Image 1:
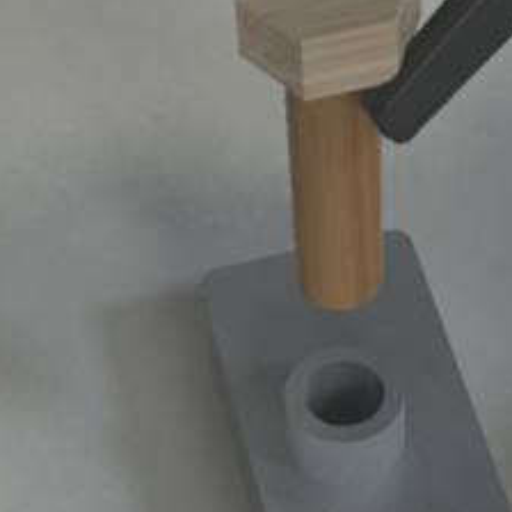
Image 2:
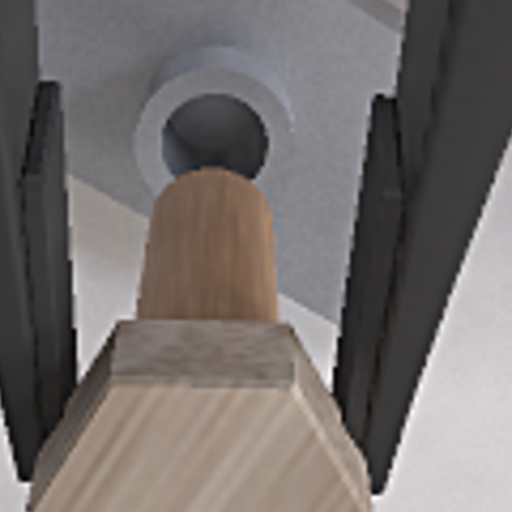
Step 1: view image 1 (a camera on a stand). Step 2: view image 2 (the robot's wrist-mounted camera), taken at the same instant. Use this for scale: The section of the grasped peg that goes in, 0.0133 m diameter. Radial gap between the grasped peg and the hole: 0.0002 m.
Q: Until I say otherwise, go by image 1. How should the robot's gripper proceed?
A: It's lined up and straight, so push it straight in.
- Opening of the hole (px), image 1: (344, 393)
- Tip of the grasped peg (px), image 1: (339, 276)
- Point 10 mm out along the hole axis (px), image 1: (342, 356)
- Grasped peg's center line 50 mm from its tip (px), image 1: (330, 33)
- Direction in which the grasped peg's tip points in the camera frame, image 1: [0.07, 0.53, 0.85]
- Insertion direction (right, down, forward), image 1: [0.07, 0.53, 0.85]
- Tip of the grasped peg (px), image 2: (211, 227)
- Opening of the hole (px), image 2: (214, 144)
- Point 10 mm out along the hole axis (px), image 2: (213, 169)
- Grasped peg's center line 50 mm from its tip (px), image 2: (202, 451)
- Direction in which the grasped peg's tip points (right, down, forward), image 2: [-0.02, -0.54, 0.84]
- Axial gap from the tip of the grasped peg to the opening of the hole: 30.2 mm
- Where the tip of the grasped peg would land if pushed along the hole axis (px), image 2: (214, 144)
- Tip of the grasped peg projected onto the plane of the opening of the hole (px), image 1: (344, 393)
